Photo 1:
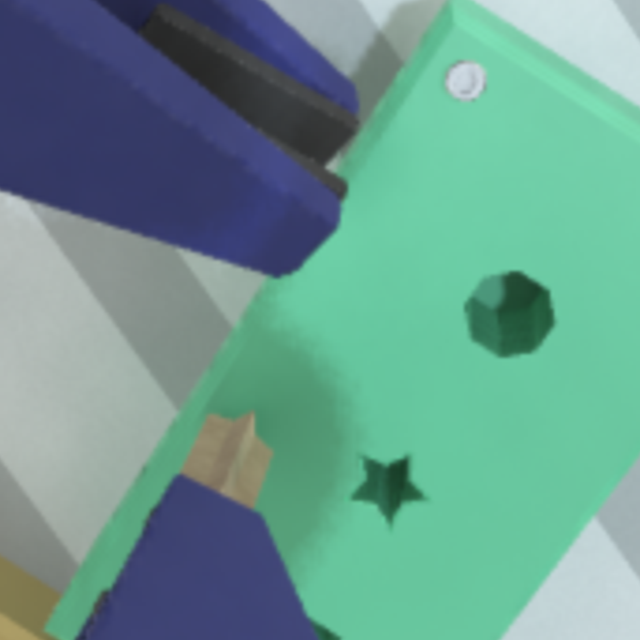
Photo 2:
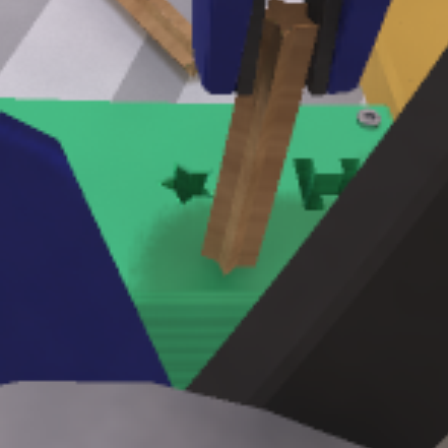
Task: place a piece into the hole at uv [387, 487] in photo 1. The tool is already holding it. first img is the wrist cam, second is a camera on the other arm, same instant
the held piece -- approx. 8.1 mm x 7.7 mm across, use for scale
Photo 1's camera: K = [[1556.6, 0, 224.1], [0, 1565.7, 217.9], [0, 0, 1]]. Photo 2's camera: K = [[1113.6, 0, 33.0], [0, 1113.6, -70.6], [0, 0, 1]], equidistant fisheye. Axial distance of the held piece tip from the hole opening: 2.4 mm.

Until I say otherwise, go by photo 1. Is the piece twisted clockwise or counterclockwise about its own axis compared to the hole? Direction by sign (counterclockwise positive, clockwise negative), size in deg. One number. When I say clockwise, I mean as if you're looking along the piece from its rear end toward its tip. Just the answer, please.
+2

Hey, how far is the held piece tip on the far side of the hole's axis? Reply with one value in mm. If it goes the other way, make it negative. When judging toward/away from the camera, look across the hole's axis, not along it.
-1.1

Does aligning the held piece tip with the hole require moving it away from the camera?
yes

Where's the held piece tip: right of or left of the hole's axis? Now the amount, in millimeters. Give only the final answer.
left, 17.1 mm

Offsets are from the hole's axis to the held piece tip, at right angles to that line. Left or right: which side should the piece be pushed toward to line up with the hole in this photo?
right
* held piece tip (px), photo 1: [235, 441]
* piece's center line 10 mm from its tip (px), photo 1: [220, 476]
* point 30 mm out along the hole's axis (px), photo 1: [368, 614]
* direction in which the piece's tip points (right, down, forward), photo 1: [0.16, -0.22, 0.96]
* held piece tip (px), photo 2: [229, 255]
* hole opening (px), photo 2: [188, 183]
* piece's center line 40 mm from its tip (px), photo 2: [281, 40]
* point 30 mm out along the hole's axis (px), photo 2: [215, 34]
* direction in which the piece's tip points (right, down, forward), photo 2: [-0.04, 0.83, 0.55]
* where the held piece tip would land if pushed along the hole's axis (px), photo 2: [226, 265]
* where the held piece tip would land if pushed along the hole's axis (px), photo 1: [238, 433]

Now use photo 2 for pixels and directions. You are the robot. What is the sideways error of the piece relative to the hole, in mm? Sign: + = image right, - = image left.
+8.3 mm
